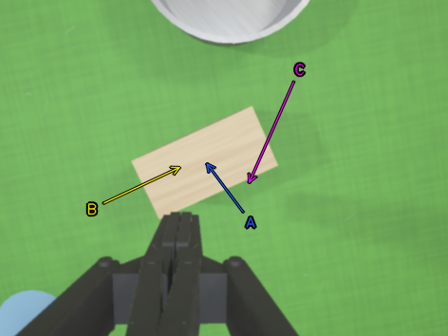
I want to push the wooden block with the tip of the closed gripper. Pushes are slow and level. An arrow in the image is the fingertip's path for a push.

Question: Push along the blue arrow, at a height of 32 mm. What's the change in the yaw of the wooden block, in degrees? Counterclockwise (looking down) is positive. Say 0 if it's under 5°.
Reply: 0
